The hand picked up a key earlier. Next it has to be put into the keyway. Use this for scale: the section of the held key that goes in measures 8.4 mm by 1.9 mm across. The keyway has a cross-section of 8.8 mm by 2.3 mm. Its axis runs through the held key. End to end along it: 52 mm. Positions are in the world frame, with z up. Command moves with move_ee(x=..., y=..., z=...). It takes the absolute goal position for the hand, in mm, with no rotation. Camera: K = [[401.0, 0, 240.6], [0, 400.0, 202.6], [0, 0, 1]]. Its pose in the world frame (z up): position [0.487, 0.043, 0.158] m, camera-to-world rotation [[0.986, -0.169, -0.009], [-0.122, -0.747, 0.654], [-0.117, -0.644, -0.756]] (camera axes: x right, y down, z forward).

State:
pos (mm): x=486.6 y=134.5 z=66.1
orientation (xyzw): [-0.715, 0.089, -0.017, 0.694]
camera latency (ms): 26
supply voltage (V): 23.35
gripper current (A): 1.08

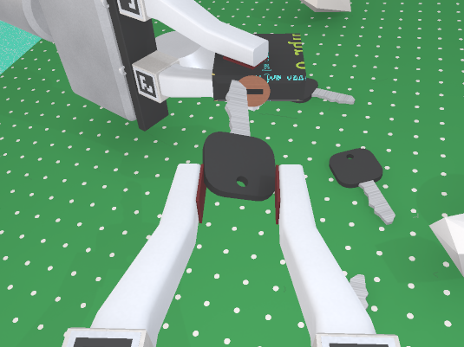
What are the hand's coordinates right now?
x=486.6 y=134.5 z=66.1
